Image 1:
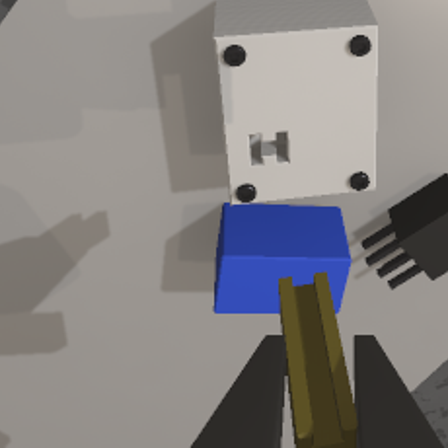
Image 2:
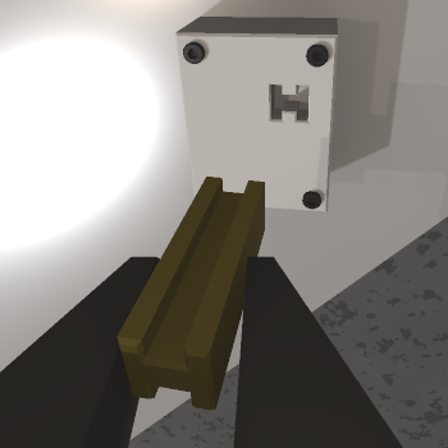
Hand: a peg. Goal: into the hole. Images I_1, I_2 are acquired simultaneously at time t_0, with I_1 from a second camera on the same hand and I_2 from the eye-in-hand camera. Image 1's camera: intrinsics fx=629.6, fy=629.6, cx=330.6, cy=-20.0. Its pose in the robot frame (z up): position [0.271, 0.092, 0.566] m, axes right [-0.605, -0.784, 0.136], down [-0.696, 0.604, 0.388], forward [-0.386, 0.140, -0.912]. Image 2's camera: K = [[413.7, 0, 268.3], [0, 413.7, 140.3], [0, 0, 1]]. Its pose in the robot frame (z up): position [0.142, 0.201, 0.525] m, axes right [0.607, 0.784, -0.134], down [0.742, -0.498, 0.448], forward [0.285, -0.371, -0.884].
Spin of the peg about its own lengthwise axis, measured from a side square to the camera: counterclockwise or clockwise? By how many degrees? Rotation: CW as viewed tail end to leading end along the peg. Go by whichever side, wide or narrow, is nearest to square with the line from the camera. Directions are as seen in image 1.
5.7° clockwise
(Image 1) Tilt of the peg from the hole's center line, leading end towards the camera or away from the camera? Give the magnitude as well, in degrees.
0.9° away
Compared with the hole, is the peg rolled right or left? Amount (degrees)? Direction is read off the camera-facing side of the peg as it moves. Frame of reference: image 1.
1.0° right
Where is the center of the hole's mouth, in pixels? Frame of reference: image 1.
(268, 149)
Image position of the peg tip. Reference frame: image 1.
(302, 291)
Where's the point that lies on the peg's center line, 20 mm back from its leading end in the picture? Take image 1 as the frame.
(315, 372)
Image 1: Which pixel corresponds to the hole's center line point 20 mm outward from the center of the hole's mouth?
(272, 195)
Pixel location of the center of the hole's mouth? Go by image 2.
(289, 103)
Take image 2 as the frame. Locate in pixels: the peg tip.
(237, 201)
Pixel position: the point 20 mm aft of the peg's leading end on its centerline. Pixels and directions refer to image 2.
(205, 280)
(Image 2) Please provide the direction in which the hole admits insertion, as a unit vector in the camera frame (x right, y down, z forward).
[0.13, -0.45, 0.88]
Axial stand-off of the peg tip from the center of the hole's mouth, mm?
52.0 mm
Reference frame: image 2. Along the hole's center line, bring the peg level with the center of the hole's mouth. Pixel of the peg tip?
(271, 102)
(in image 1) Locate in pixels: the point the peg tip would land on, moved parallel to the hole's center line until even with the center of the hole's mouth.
(286, 148)
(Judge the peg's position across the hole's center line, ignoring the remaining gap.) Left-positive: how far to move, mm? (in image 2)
-5.3 mm
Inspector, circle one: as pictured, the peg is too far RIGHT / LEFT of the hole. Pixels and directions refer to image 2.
Left
